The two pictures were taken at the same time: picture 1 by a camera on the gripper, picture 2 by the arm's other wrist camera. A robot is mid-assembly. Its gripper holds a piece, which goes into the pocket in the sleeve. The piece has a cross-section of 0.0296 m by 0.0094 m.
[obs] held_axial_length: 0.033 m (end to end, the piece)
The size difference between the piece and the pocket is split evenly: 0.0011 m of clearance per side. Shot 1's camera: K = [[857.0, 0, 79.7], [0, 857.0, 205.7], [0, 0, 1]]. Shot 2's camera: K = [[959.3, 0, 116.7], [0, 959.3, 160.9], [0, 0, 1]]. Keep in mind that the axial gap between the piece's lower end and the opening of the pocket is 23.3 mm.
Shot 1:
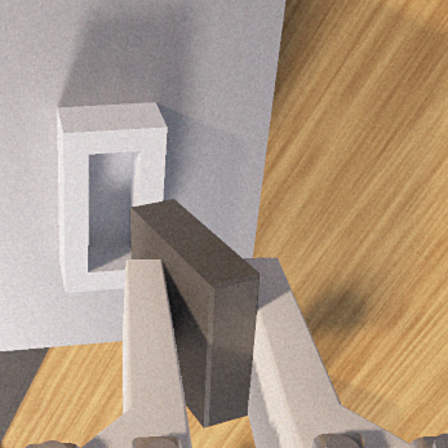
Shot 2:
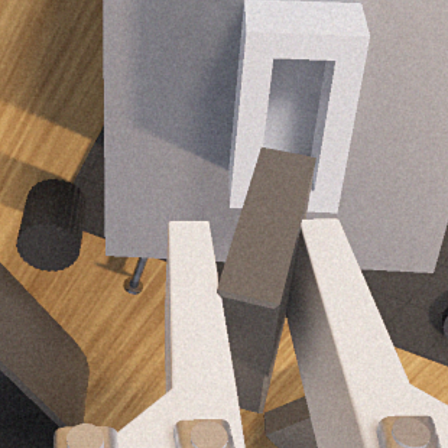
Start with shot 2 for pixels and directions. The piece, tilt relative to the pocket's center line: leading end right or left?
Right

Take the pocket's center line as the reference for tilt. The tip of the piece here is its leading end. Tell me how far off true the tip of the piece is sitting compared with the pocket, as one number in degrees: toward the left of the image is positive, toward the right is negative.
-15°

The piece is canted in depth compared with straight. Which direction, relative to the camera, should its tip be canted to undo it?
Away from the camera

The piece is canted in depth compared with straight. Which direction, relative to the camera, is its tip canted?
Toward the camera

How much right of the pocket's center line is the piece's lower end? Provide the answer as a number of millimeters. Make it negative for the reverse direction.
-4.2

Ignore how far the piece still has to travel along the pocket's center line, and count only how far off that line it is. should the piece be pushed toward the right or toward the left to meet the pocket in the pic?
toward the right

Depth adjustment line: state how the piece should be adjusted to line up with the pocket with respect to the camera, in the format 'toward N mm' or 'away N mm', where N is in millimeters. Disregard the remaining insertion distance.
toward 0.8 mm

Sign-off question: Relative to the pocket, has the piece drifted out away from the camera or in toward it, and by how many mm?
Out away from the camera, 0.8 mm
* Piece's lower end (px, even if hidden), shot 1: [150, 267]
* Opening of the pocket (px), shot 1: [113, 214]
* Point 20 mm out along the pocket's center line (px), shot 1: [128, 265]
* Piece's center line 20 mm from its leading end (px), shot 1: [196, 316]
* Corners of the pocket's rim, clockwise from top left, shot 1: [88, 154], [141, 151], [136, 269], [88, 272]
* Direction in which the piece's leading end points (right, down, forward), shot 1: [-0.35, -0.39, 0.85]
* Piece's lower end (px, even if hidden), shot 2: [280, 209]
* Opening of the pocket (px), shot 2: [294, 128]
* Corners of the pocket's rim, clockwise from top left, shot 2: [273, 58], [335, 60], [314, 191], [258, 189]
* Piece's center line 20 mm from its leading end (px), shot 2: [257, 293]
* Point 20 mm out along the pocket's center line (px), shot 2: [302, 192]
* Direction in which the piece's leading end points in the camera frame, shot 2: [0.31, -0.67, 0.68]
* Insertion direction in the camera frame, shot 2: [0.08, -0.61, 0.79]
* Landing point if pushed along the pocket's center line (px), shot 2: [273, 133]
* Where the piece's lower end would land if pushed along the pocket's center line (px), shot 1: [130, 207]
